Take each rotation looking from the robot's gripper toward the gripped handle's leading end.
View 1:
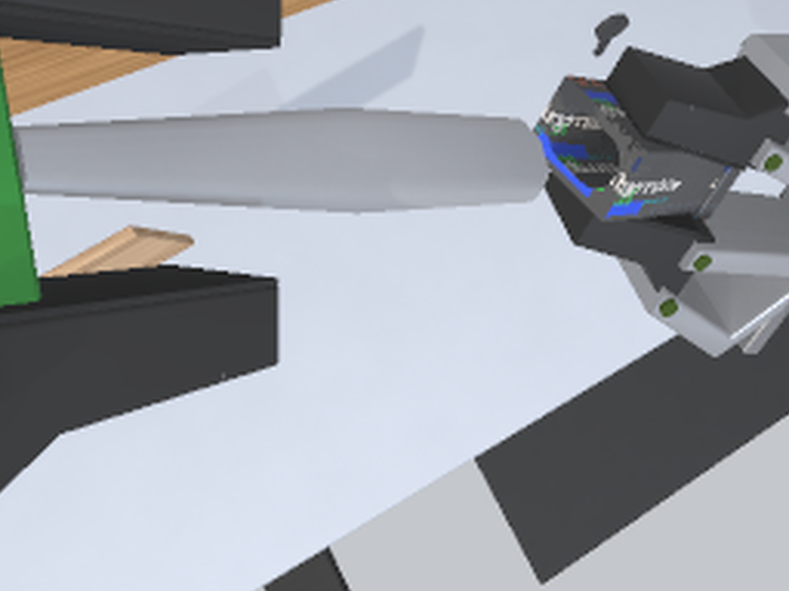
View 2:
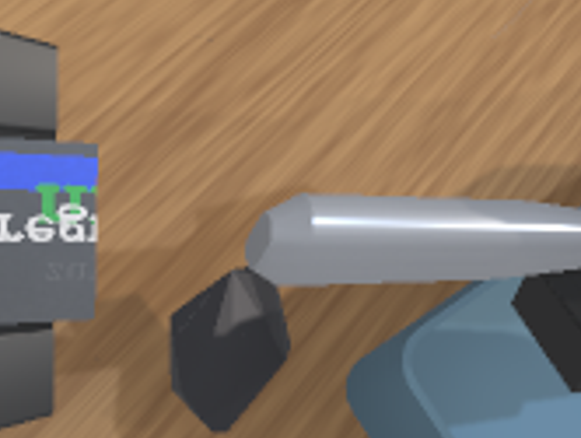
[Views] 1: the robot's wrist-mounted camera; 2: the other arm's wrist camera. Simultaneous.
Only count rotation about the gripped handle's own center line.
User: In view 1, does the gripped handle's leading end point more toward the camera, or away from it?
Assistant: Away
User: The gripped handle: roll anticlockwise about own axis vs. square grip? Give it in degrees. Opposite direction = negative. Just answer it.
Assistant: 20
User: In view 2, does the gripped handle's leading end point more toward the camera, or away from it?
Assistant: Toward
